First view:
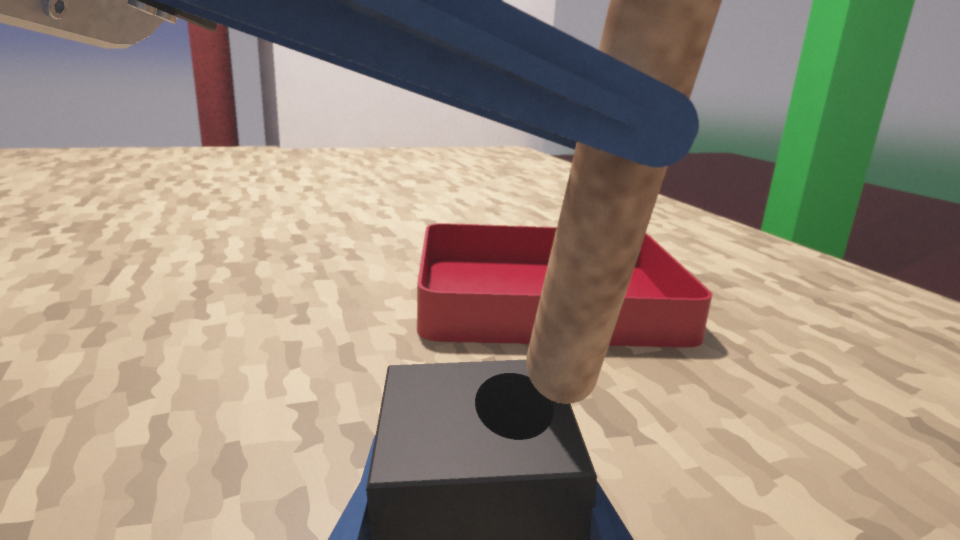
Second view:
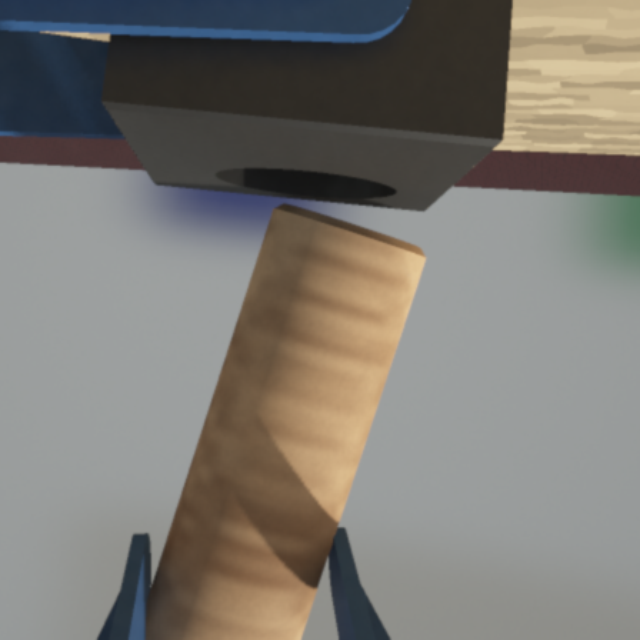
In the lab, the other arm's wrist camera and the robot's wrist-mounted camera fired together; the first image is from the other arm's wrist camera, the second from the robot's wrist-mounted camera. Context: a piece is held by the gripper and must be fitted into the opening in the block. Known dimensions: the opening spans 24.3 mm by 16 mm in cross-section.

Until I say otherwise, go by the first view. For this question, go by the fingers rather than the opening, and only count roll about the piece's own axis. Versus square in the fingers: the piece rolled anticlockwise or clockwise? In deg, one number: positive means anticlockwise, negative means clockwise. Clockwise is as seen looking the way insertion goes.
-8.7
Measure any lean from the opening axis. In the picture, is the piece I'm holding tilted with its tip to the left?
Yes
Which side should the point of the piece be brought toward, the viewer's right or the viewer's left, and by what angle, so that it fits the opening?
The viewer's right, 9.9°
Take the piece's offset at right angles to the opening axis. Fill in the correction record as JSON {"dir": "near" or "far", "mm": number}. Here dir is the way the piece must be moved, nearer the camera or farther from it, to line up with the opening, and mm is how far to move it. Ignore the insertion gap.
{"dir": "near", "mm": 9}
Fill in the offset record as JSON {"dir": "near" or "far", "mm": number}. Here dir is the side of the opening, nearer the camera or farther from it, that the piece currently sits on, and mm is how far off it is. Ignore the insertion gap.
{"dir": "far", "mm": 9}
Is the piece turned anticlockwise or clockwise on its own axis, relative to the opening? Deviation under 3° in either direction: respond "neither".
clockwise
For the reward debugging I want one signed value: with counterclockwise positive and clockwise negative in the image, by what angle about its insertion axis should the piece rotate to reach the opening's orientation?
12.8°
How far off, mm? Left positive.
-10 mm
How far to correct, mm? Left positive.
10 mm
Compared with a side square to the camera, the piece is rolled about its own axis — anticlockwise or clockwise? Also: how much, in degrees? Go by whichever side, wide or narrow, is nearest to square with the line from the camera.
anticlockwise, 6.8°
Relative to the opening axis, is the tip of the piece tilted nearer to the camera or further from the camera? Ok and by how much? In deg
further, 10.8°
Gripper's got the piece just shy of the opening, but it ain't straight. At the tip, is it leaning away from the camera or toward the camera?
Away
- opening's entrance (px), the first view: (514, 403)
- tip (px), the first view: (561, 368)
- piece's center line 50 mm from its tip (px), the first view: (622, 148)
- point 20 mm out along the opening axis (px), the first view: (514, 314)
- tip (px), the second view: (352, 225)
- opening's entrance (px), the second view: (305, 184)
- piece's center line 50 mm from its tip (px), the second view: (247, 548)
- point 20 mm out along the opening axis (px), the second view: (290, 333)
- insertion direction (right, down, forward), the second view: [0.10, -0.99, 0.12]
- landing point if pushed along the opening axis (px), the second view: (354, 205)
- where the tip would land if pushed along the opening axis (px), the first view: (560, 380)
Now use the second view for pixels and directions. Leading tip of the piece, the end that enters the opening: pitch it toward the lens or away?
Away
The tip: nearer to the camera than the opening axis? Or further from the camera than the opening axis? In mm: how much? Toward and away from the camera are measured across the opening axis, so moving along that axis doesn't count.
further, 12 mm
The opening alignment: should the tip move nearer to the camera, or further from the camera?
nearer
